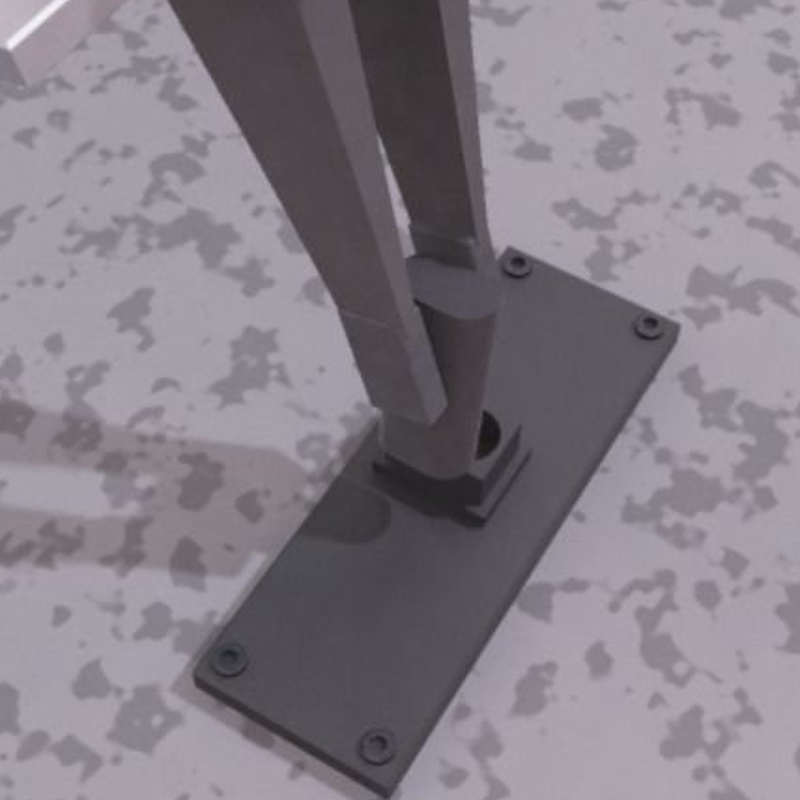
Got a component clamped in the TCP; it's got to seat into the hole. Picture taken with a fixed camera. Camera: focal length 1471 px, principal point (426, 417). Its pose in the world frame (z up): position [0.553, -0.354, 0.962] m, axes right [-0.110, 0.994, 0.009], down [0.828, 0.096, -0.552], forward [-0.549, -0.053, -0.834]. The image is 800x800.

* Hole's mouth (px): (453, 425)
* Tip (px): (426, 445)
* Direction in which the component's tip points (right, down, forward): [-0.09, 0.67, 0.74]
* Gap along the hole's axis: 9 mm
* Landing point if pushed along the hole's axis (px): (426, 469)
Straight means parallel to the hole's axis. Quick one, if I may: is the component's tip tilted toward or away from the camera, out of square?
Toward
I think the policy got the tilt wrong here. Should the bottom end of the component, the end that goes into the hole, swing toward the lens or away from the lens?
away
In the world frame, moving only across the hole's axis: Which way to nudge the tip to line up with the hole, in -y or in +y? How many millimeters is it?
+y, 4 mm
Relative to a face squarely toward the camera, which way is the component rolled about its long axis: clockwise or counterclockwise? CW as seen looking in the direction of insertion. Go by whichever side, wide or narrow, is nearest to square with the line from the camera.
Clockwise
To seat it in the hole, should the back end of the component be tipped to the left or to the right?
left
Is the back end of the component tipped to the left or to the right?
right
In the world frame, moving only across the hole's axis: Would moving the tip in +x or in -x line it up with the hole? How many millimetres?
-x, 11 mm
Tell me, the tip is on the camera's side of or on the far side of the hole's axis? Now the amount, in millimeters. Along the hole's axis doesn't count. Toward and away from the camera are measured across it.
Camera's side, 11 mm
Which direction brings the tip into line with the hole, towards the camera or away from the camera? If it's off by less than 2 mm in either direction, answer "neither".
Away
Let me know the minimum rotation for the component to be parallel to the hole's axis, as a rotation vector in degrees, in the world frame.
[4, 9, 0]
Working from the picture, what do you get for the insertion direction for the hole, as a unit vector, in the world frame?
[0.00, 0.00, -1.00]
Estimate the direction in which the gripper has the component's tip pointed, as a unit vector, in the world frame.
[0.16, -0.06, -0.98]
